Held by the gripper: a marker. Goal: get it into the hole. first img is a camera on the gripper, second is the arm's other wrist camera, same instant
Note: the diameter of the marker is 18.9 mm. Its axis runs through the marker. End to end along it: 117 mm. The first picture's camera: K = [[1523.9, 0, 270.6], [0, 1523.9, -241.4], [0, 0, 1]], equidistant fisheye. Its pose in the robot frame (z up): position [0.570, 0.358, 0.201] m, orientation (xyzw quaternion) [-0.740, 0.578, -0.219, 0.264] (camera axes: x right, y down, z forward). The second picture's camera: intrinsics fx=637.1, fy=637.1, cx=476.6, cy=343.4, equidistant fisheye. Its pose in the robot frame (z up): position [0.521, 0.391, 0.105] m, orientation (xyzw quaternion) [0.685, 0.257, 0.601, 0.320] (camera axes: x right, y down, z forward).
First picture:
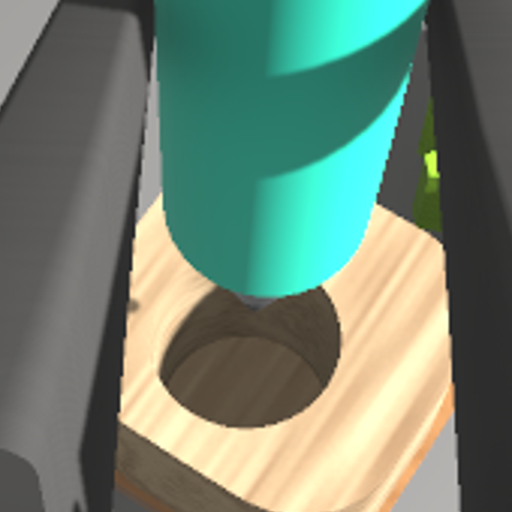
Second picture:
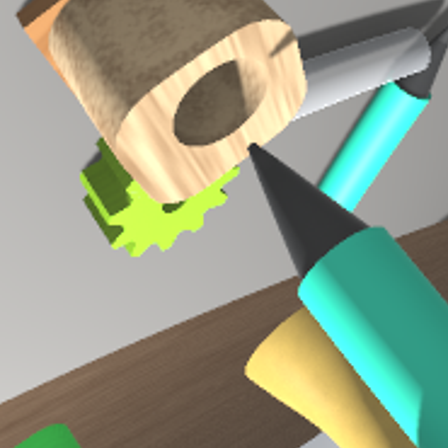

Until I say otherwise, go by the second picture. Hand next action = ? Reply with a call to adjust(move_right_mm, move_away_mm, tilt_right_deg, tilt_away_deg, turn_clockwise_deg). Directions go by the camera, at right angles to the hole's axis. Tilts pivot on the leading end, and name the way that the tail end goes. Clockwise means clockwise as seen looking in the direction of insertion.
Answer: adjust(0.9, -0.5, 2, 0, 0)
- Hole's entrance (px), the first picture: [245, 337]
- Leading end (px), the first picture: [255, 303]
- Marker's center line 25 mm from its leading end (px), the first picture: [264, 219]
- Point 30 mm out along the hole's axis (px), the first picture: [246, 242]
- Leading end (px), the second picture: [251, 146]
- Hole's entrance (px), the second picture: [221, 103]
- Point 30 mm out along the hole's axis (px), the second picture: [310, 208]
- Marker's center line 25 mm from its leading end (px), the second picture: [326, 242]
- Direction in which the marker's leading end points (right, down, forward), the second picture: [-0.63, -0.77, 0.08]
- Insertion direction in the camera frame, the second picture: [-0.66, -0.75, 0.07]
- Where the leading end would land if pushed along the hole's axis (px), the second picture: [219, 107]
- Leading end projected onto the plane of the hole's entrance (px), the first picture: [254, 336]
